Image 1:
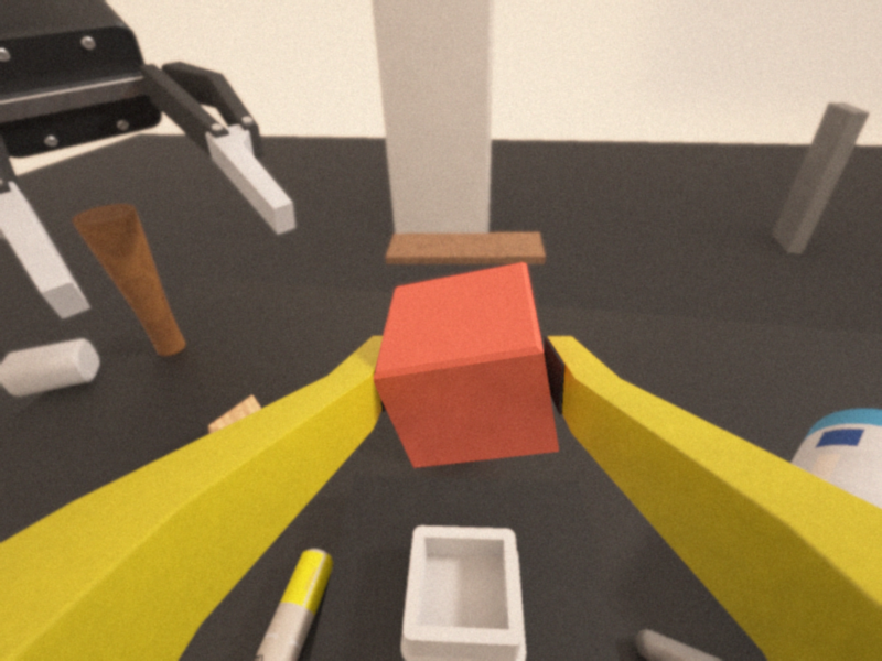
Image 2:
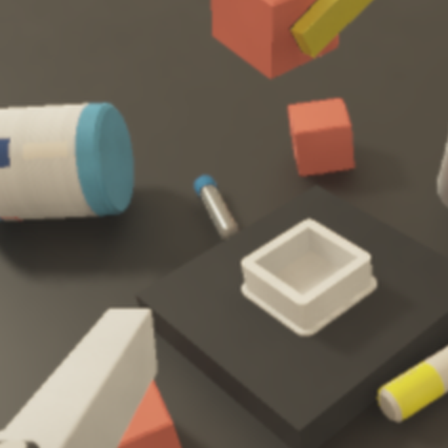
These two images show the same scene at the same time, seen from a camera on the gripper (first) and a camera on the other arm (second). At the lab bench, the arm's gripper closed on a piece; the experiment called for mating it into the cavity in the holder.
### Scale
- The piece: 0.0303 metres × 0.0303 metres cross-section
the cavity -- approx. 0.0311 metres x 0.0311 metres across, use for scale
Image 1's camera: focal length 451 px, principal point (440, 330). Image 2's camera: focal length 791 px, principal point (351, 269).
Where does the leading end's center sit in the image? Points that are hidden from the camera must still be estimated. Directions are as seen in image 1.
(483, 408)

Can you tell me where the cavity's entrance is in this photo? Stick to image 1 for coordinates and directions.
(463, 579)

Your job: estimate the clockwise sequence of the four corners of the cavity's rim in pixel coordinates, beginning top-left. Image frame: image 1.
(424, 536), (504, 539), (509, 629), (416, 625)

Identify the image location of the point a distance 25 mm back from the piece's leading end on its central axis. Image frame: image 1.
(459, 324)

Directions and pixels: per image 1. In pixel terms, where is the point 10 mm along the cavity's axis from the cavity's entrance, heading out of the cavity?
(463, 565)

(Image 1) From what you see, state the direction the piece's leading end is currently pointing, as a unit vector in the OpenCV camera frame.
[0.25, 0.78, 0.58]

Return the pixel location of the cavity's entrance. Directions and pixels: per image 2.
(305, 259)

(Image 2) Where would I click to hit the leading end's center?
(275, 43)

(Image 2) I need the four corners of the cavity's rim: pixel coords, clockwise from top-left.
(253, 261), (308, 226), (358, 257), (302, 295)

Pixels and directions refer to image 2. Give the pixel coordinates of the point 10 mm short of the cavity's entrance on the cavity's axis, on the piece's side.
(303, 240)

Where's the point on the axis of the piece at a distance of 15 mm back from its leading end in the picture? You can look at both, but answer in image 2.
(276, 4)

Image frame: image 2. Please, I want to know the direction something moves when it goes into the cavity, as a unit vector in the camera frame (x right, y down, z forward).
[0.06, 0.75, 0.66]

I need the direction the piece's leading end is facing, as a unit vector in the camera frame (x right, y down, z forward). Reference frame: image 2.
[-0.10, 0.65, 0.76]

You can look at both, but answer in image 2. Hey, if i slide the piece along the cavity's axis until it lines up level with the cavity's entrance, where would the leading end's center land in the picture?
(302, 250)

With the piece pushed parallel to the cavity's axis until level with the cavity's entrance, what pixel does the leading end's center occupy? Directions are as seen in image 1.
(478, 589)

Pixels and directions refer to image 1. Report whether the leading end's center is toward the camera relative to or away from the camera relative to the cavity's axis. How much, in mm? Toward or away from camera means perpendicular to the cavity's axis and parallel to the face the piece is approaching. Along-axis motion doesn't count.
Toward, 3.3 mm

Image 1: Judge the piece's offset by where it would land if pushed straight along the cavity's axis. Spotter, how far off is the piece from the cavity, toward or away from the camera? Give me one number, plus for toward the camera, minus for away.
+3.3 mm

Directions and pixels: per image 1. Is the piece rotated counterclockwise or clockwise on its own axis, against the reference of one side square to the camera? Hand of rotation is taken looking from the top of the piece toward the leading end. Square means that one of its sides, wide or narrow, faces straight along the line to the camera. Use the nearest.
Clockwise

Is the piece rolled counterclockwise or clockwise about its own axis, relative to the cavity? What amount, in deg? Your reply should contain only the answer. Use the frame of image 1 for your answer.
0 degrees

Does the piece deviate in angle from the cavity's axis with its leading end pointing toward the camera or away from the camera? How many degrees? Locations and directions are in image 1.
Away, 1 degree

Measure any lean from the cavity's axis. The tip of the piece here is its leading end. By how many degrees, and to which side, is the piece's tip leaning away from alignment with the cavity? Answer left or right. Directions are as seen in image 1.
12 degrees, right

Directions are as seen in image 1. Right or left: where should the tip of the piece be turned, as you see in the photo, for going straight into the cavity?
left

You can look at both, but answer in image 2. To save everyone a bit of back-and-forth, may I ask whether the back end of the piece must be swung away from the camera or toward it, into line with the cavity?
Away
